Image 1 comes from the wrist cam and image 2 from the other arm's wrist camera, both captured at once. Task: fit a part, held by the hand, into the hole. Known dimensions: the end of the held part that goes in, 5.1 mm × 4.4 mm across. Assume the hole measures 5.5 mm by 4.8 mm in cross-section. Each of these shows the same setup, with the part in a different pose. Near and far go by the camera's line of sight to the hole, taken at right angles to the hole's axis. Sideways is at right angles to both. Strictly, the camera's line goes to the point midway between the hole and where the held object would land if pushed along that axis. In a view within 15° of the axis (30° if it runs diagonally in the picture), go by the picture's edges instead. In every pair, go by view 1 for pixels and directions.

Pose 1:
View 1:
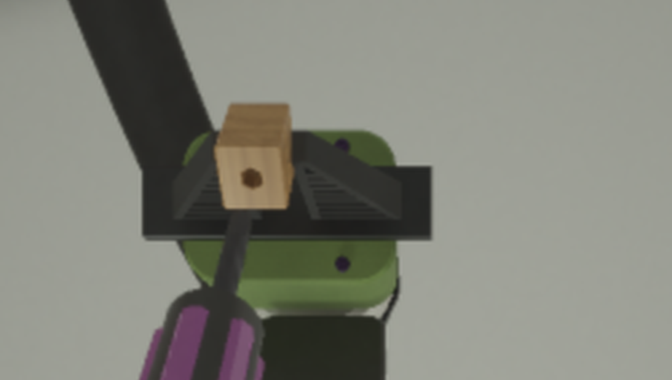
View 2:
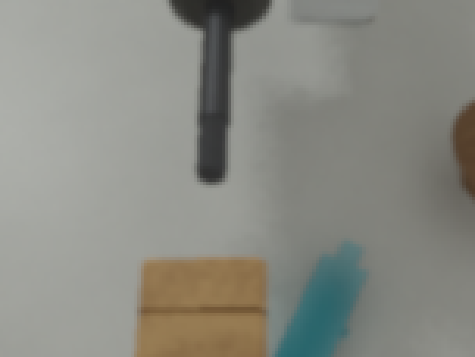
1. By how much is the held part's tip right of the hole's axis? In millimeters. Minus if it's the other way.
0.0

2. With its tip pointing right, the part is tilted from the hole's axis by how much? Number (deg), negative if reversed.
0

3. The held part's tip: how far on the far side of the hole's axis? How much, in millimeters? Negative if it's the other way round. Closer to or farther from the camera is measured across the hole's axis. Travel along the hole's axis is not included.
0.0

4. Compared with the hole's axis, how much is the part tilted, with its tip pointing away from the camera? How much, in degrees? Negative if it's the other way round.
0

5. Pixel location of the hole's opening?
[251, 178]

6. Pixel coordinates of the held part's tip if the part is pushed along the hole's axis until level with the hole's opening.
[251, 178]

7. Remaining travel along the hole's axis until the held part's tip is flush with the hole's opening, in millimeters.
18.0 mm

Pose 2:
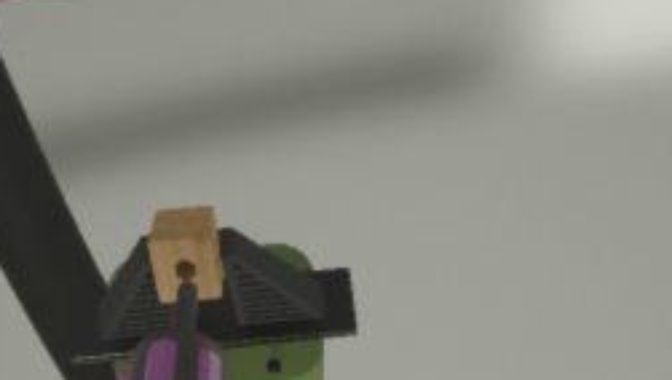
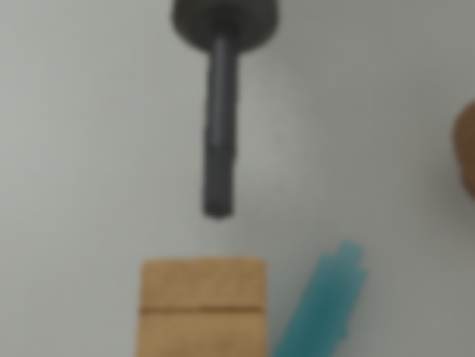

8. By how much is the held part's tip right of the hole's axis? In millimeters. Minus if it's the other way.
1.1

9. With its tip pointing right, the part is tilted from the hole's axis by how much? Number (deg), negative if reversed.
0

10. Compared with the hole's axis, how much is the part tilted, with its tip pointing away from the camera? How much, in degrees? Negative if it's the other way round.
0

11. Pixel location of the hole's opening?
[185, 270]

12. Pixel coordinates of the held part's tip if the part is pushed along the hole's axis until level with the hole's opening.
[190, 270]

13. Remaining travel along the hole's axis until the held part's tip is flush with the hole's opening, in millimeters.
11.7 mm

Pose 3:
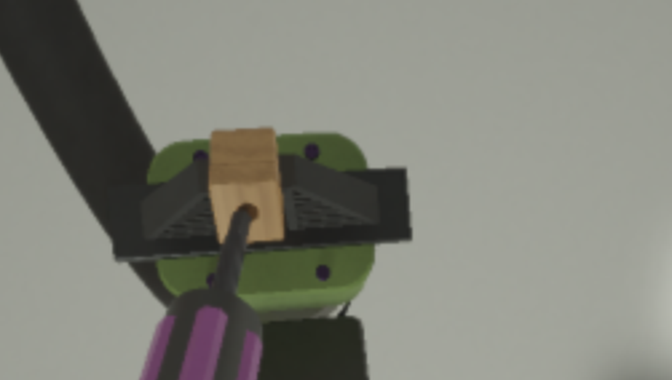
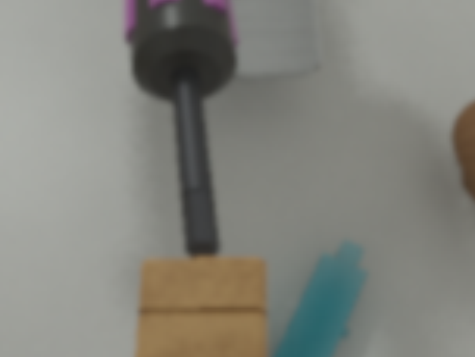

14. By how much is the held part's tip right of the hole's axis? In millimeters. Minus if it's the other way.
-1.4

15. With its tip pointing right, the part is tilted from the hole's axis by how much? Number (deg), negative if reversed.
8

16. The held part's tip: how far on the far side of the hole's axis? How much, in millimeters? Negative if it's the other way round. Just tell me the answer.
-3.4

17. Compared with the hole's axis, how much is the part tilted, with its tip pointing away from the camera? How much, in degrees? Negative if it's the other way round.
3

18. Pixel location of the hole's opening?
[247, 212]

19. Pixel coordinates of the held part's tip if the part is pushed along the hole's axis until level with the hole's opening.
[241, 200]

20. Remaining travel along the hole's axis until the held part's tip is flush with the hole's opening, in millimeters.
7.3 mm

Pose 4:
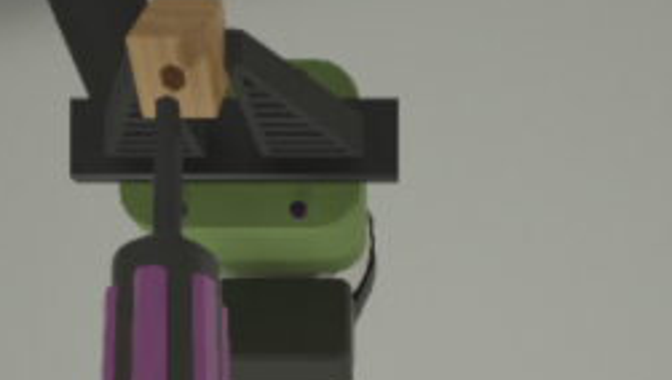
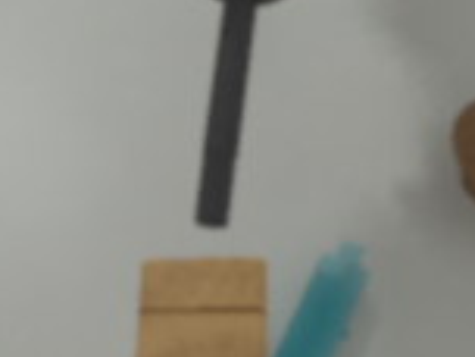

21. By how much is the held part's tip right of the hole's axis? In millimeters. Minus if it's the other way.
1.2

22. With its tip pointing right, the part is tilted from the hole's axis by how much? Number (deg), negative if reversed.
-17

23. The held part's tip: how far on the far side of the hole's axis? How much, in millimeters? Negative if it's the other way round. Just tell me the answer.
1.2

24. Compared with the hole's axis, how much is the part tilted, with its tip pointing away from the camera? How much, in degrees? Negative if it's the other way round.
-13

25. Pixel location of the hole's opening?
[172, 78]

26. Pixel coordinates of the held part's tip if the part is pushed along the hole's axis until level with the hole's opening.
[175, 86]

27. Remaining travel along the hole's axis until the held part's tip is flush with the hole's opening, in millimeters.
8.5 mm

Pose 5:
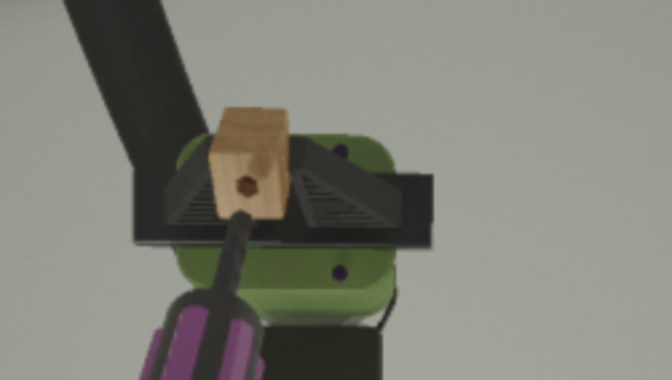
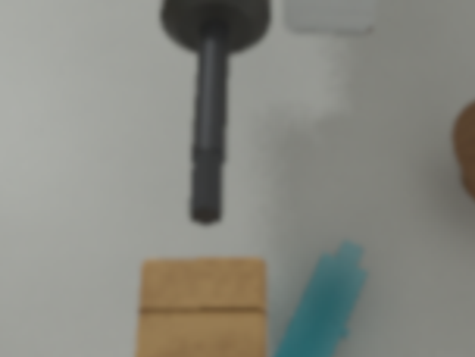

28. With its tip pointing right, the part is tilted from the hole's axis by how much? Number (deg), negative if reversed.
0

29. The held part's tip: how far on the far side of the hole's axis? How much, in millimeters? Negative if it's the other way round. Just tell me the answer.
2.7

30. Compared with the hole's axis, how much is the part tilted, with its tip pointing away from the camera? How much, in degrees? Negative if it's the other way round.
0

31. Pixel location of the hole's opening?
[247, 186]

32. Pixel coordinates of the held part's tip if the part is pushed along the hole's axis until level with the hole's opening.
[247, 197]

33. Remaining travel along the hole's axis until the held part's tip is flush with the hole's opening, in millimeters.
9.1 mm

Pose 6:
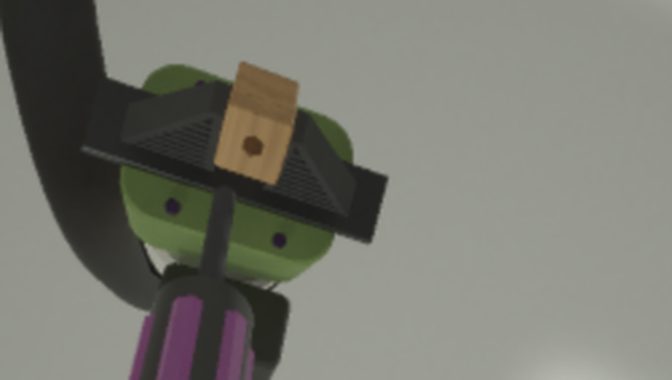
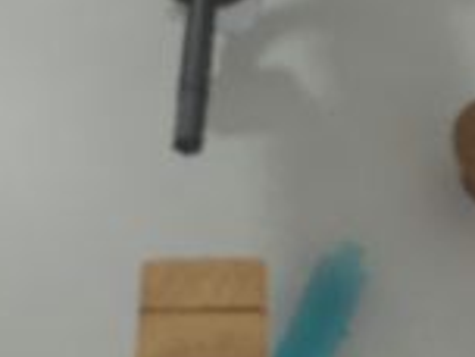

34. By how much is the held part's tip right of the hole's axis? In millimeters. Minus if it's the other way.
-3.7

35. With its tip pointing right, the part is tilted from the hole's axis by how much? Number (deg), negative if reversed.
-2

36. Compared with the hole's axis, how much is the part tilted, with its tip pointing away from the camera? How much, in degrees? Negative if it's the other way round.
-2

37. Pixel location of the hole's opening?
[253, 146]

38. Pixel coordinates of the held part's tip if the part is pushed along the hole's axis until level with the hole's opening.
[237, 142]

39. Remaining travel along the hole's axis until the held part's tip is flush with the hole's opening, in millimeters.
23.1 mm
